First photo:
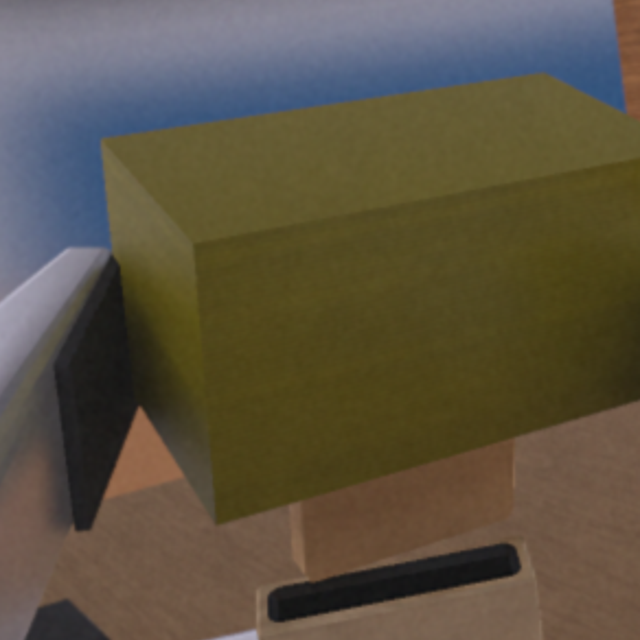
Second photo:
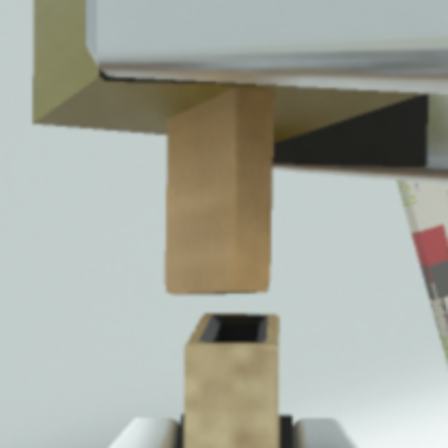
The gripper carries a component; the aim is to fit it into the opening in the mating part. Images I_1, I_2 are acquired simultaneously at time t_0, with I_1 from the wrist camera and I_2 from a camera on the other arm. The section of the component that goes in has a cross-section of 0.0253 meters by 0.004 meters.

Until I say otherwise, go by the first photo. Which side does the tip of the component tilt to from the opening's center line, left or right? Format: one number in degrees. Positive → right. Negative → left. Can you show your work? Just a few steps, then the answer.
Tip at x=407, y=540
30 mm back along its center line: x=402, y=296
If it were straight, that would be at x=370, y=298
The difference has a component of 31.1 px right
At about 9.85 px/mm, that's 31.1 / 9.85 = 3.2 mm
Its back end leans asin(3.2 / 30) = 6° that way, so its tip points left
Final answer: -6

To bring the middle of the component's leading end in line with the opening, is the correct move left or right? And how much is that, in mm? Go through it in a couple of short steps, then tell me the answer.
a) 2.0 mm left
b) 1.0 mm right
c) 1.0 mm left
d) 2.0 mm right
Tip at x=407, y=540, opening at x=395, y=581
Gap along the axis ≈ 3.3 mm
Pushed straight in, it lands at x=410, y=564
Its miss has a component of 18.1 px right
Scale that way ≈ 9.16 px/mm
Offset = 18.1 / 9.16 = 2.0 mm
Final answer: a

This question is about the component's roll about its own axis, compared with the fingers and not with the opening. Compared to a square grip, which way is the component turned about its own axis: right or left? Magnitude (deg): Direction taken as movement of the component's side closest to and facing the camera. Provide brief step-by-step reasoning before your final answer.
Across its tip, its midline runs from x=304, y=573 to x=502, y=509
Square in the fingers, that would run from x=296, y=543 to x=515, y=537
So it's rolled about 27° right
Final answer: right, 27°

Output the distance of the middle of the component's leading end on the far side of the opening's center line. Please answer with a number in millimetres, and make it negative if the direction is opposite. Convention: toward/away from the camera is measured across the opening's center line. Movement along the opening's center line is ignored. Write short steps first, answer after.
The first photo: tip at x=407, y=540, opening at x=395, y=581
The second photo: tip at x=213, y=293, opening at x=236, y=327
Let g be the gap along the axis, d the offset away from the first photo's camera, and s the offset to the right in the first photo
s ≈ 2.0 mm
In the first photo it looks 4.1 mm out along the axis: 0.8 g + 0.6 d = 4.1
In the second photo it looks -2.4 mm across the axis (right is positive): -1.0 d + 0.04 s = -2.4
Solving: g = 3.3 mm, d = 2.5 mm
Final answer: 2.5

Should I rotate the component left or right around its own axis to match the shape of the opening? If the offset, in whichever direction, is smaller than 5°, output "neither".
left

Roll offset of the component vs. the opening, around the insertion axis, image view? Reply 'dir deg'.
ccw 19
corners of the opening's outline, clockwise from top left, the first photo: x=276, y=592, x=506, y=547, x=513, y=570, x=277, y=617
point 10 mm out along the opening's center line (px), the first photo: x=383, y=505
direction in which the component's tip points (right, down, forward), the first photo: [-0.03, 0.93, 0.38]
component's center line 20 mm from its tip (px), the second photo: x=217, y=100
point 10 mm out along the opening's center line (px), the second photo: x=236, y=230
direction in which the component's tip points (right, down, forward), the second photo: [-0.03, 1.00, 0.05]
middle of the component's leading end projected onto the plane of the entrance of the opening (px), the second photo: x=213, y=324

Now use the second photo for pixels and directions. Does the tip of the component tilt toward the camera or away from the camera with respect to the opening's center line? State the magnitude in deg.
toward, 6°
